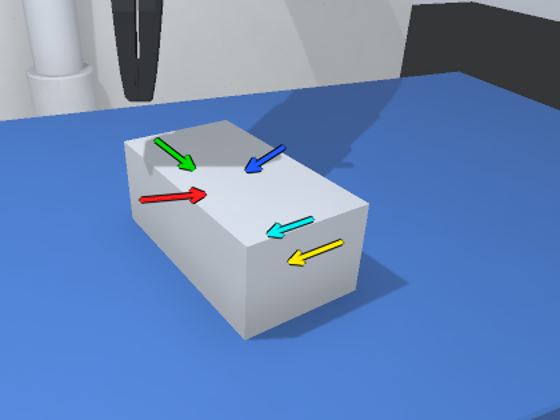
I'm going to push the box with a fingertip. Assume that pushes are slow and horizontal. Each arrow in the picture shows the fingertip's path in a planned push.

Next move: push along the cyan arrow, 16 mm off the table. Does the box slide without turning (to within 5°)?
No
